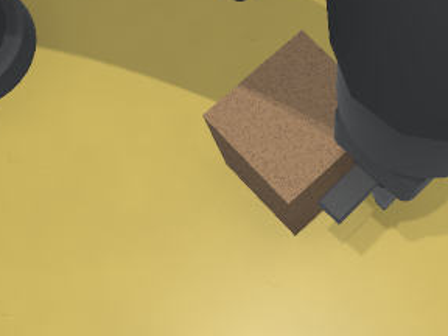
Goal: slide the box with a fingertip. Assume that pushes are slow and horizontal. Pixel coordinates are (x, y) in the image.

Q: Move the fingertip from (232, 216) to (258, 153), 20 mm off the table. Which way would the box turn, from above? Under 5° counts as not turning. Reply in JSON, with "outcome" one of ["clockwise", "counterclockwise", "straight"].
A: {"outcome": "clockwise"}
